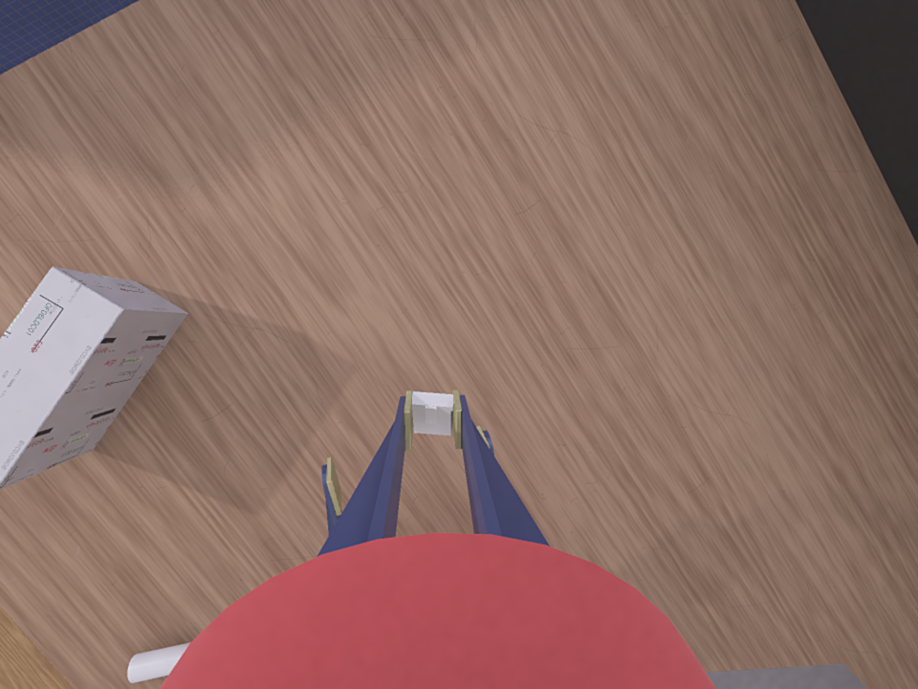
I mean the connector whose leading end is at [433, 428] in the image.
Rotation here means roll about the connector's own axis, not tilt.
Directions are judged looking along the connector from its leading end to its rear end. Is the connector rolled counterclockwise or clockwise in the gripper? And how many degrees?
Counterclockwise, 9°

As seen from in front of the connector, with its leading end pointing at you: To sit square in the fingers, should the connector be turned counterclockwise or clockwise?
Clockwise

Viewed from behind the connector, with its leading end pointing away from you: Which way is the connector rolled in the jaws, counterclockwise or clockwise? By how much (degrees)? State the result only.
Clockwise, 9°

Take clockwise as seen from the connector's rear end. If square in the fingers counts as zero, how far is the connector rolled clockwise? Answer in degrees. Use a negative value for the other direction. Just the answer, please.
+9
